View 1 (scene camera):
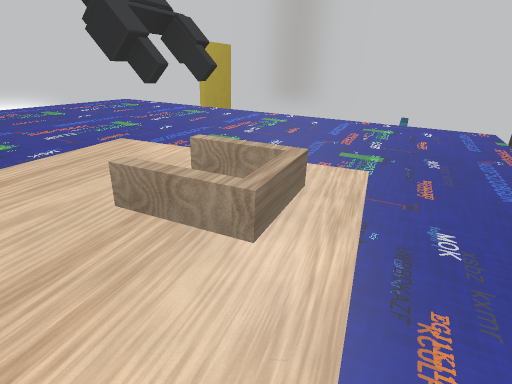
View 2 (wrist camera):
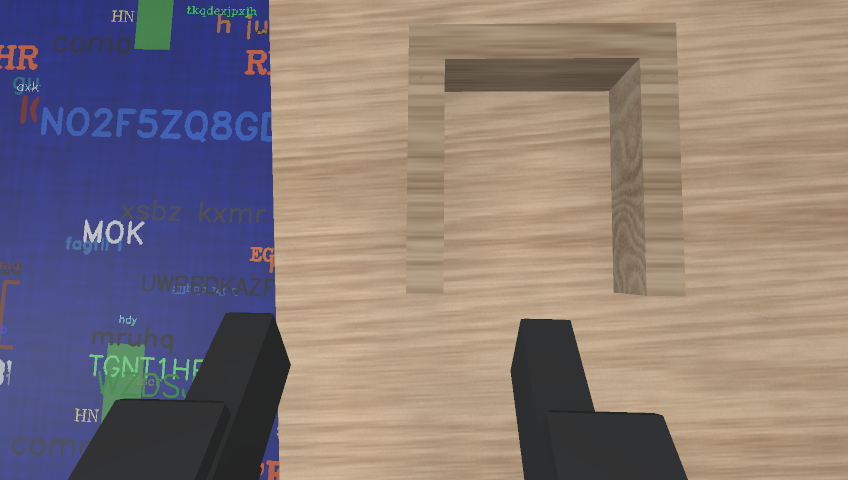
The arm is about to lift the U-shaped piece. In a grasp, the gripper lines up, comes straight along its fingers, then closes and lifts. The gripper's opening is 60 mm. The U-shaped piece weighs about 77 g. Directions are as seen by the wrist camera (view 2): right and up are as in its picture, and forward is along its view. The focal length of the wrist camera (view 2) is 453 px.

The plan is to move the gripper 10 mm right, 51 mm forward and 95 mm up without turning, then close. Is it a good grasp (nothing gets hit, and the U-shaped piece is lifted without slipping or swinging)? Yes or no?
No

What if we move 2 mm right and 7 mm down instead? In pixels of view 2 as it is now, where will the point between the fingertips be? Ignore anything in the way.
[404, 367]
